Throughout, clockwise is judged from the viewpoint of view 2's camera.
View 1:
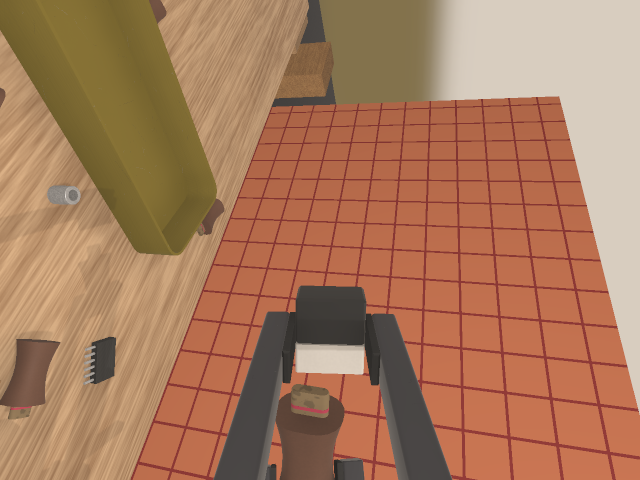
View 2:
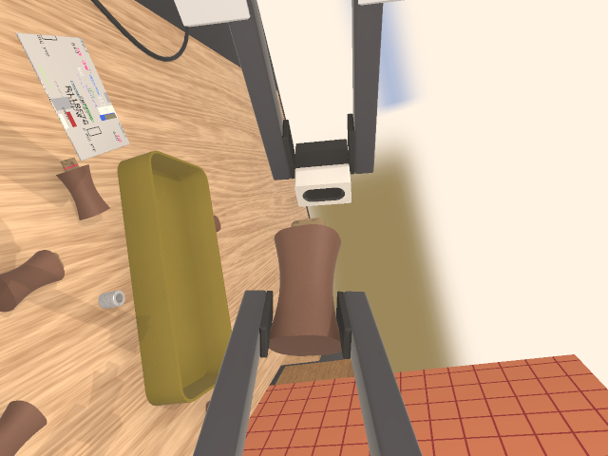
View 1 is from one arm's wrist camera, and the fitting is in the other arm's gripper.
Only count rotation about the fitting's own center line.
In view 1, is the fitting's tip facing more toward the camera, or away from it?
toward
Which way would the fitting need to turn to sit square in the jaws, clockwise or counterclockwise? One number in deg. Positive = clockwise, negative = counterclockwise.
18
